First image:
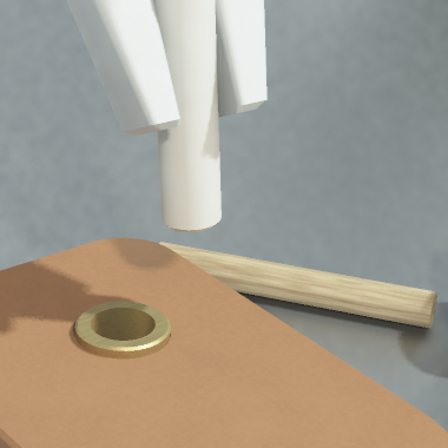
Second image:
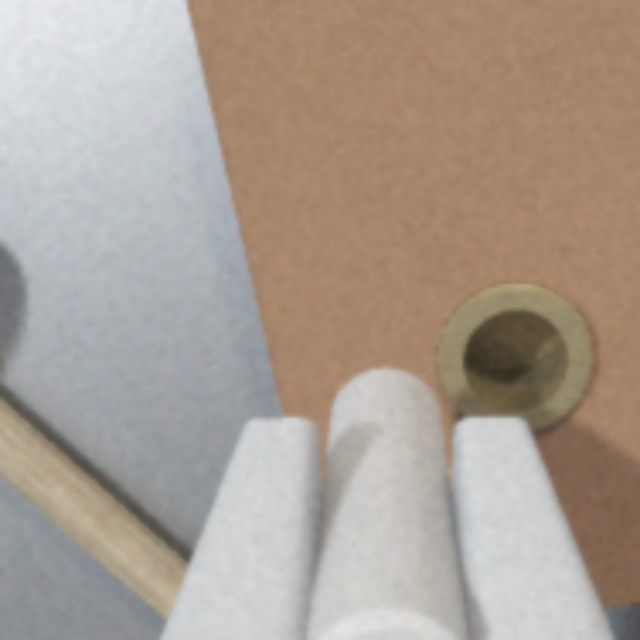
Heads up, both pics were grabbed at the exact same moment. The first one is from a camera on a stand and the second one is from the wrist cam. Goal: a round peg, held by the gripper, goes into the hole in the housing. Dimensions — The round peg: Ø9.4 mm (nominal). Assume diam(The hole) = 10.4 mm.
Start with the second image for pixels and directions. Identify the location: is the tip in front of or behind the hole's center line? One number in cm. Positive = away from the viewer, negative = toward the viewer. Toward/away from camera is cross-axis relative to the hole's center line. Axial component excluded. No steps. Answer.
0.02
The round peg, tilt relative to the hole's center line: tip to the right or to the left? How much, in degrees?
3° left
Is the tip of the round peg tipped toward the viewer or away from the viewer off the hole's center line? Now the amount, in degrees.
3° toward
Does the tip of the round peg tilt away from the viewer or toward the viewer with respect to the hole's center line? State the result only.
toward
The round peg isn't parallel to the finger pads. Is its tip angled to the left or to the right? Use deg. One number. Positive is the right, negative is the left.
0
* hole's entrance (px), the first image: (122, 323)
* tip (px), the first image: (191, 221)
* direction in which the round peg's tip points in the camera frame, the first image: [0.07, 0.89, 0.45]
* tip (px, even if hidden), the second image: (386, 417)
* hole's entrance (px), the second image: (515, 361)
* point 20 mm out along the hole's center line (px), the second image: (528, 429)
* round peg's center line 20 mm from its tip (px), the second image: (386, 522)
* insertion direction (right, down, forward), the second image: [0.05, -0.33, 0.94]
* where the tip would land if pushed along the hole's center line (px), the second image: (393, 366)
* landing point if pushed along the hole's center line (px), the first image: (188, 307)
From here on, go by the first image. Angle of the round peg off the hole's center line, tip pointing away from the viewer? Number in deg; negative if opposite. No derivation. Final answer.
-1
